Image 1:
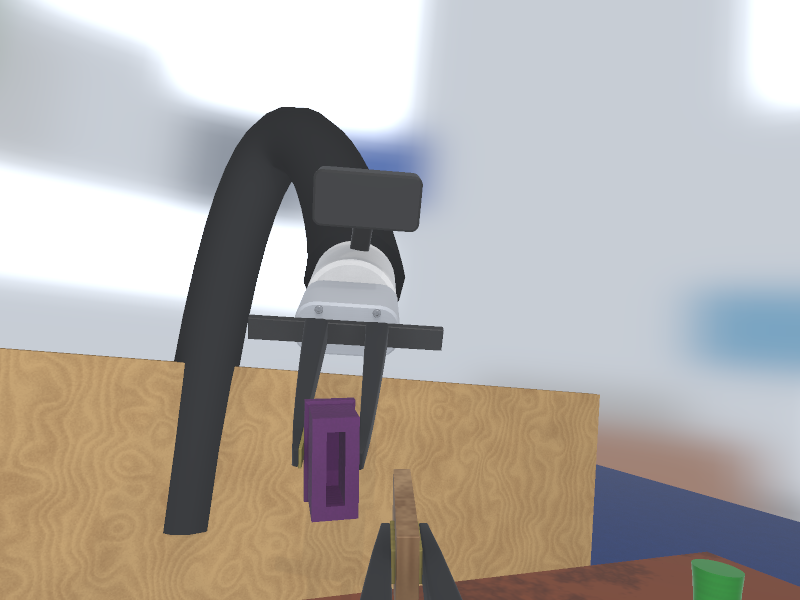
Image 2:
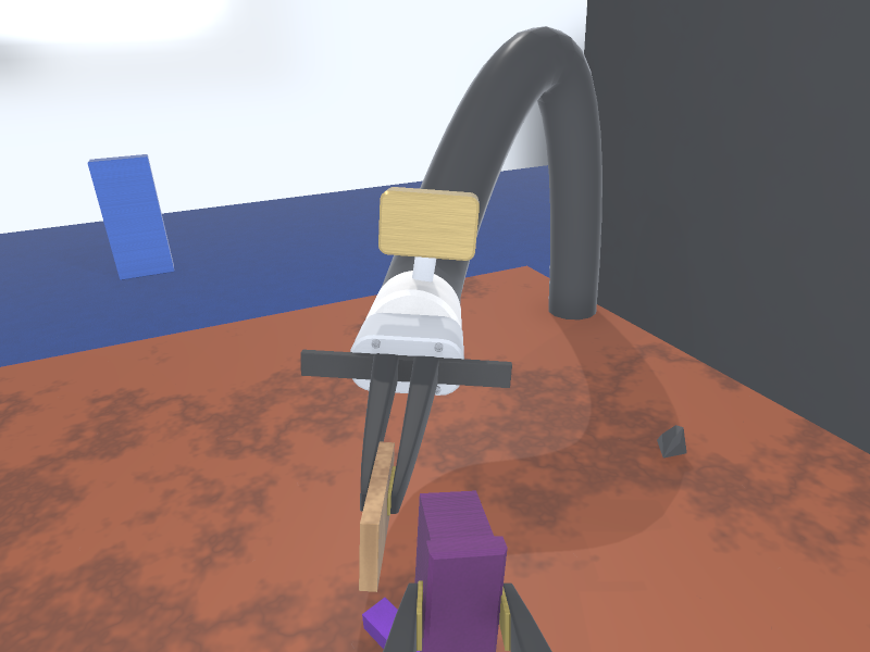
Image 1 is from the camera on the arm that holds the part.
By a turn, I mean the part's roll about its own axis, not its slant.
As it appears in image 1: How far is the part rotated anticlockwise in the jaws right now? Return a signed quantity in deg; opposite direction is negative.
0
